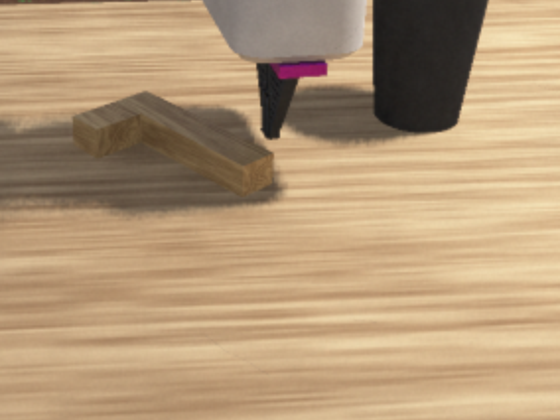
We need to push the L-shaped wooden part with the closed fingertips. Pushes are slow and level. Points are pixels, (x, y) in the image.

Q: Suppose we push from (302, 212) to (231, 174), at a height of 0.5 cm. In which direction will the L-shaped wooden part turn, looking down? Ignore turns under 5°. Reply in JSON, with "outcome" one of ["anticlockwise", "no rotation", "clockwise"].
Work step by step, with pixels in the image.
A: In the image, it goes mostly left.
The center of mass is at (171, 137). Projected to the push's height, it's at (171, 142).
The push's line passes through the center of mass.
Pushing left, through the center of mass, slides it with almost no turn.
Answer: {"outcome": "no rotation"}
